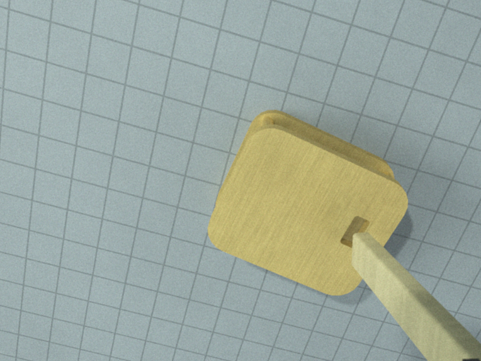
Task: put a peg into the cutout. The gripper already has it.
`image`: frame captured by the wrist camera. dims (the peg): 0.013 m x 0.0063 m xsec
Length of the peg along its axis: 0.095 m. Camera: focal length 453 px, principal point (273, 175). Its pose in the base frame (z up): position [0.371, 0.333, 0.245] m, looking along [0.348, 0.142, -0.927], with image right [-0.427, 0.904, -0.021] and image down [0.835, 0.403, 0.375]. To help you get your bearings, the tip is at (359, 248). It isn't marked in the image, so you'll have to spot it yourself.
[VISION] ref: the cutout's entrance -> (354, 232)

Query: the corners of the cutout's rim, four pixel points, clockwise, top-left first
(355, 214), (370, 221), (353, 248), (338, 242)
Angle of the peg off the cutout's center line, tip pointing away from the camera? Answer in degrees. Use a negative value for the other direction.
1
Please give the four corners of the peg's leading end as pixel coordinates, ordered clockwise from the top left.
(354, 234), (366, 233), (365, 262), (352, 263)
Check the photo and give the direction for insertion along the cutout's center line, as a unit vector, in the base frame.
[0.00, 0.00, -1.00]
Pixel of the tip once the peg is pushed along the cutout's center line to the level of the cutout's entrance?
(354, 232)
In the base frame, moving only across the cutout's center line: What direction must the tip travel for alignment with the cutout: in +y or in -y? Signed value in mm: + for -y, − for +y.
0.1
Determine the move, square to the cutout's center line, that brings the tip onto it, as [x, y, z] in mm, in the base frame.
[0.0, -0.1, 0.0]
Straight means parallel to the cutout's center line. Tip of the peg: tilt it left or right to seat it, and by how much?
Right by 14°
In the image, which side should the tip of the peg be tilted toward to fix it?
Right
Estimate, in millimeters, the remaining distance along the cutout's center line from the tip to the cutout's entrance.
11.8 mm
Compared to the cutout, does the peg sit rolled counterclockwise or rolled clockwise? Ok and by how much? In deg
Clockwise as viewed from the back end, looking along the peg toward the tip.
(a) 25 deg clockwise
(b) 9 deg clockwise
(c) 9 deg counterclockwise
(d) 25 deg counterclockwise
d
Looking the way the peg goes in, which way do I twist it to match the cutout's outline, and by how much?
Clockwise, 25°
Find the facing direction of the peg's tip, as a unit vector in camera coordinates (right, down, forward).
[-0.21, -0.28, 0.94]
